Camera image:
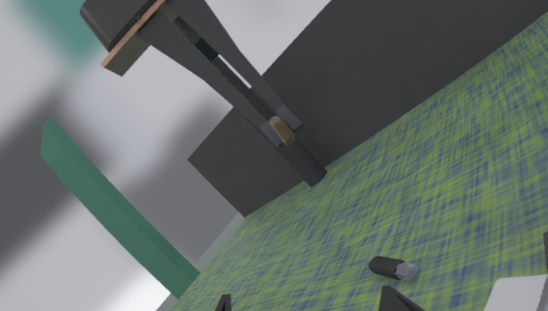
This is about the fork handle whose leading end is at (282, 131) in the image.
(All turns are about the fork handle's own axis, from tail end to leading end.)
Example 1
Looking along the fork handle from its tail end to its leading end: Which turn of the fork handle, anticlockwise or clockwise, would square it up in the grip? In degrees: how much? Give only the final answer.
clockwise, 6.6°
